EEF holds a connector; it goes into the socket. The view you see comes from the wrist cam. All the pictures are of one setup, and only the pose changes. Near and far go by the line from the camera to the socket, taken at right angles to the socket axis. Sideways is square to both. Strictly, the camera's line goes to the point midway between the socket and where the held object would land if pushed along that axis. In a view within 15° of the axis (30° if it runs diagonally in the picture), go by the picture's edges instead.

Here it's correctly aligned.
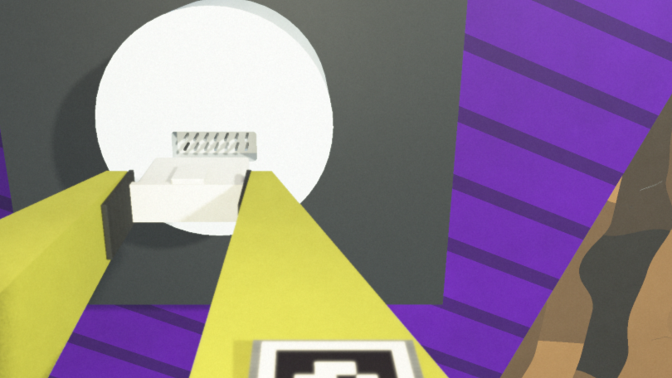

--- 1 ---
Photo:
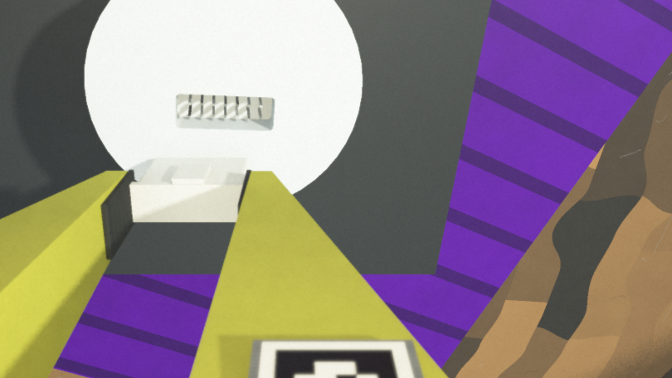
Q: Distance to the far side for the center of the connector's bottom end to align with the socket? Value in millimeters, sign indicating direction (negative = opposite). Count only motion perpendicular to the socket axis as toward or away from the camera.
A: -15.1

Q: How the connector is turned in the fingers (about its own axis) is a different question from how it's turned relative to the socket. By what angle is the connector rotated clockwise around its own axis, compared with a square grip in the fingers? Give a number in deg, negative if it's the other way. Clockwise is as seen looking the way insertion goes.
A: 0

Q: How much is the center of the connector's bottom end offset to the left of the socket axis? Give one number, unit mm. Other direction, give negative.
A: 5.4

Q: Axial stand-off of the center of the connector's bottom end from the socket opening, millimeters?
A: 3.9 mm

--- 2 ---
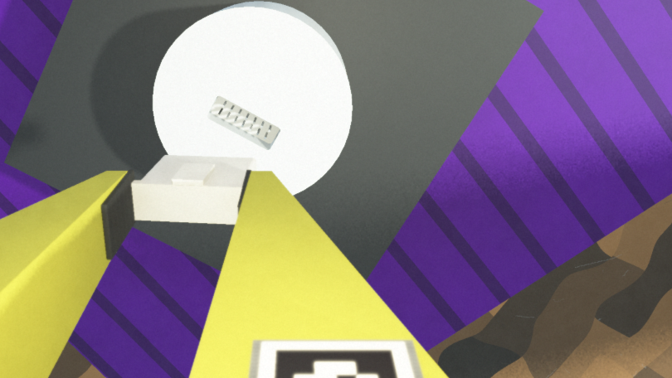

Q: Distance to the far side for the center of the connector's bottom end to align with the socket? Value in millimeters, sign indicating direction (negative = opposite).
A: 0.8

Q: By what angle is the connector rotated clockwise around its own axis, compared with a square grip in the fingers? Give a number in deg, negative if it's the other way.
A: 0

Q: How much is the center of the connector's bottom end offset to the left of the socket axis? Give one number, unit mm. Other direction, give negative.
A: 2.4

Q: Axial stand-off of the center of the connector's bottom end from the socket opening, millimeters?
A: 57.9 mm

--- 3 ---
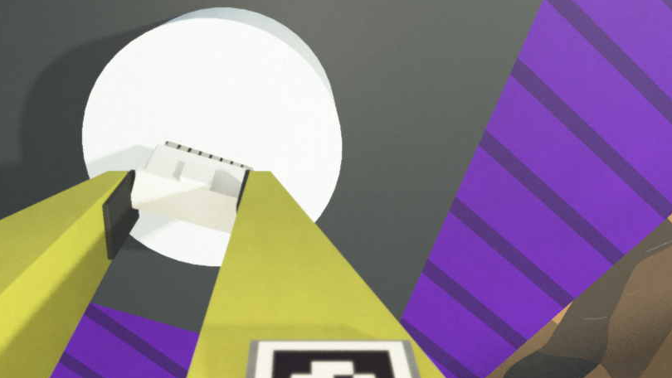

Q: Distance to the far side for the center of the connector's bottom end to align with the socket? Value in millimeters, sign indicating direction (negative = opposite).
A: 1.4

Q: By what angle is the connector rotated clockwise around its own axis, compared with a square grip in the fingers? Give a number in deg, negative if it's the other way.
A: 18

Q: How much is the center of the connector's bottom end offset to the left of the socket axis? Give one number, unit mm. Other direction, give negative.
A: 1.4

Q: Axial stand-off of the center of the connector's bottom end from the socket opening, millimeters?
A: 6.8 mm

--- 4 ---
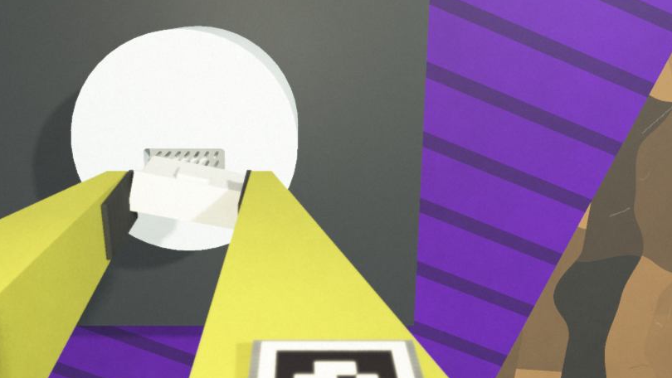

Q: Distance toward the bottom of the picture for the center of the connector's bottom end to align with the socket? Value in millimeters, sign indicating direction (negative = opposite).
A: 2.9

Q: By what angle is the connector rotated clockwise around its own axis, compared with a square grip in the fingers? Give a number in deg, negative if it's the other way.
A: 13

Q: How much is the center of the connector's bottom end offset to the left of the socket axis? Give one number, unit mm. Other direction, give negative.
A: -8.6

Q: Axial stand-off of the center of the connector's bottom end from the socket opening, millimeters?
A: 30.1 mm

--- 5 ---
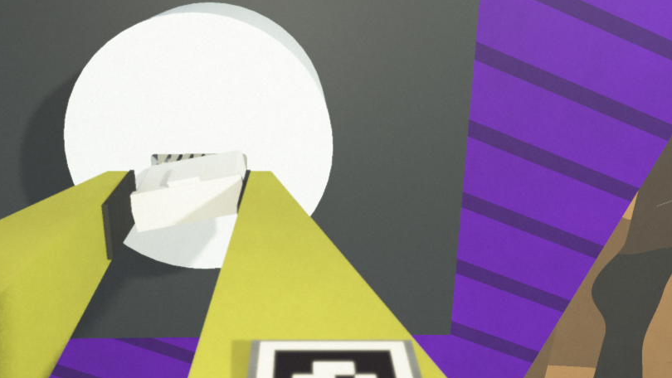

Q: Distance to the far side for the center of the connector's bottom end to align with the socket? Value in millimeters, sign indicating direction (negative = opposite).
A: 0.0

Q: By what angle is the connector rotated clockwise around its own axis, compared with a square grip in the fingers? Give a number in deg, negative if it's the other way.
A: -10

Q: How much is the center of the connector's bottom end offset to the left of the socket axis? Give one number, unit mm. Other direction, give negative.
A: -0.1

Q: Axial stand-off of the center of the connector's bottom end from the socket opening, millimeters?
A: 2.0 mm

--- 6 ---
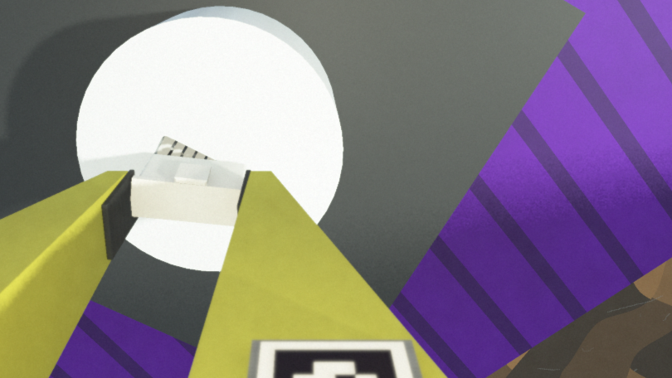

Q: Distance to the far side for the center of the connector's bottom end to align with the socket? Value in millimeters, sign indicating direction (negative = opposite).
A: 0.0

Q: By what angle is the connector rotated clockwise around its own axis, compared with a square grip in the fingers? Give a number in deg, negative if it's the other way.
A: 8

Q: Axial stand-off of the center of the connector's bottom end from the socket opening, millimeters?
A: 2.5 mm

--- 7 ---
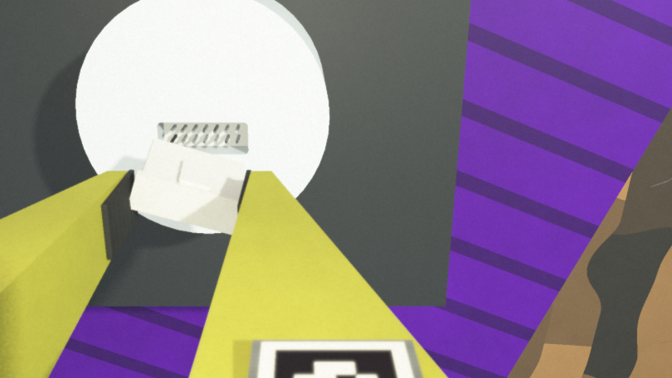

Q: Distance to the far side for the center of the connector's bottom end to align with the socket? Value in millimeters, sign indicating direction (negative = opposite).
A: -2.7

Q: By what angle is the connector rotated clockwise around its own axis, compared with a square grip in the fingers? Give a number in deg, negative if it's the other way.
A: 20

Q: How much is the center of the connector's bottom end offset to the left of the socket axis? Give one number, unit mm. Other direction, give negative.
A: -1.5

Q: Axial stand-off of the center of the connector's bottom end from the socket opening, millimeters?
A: 13.3 mm
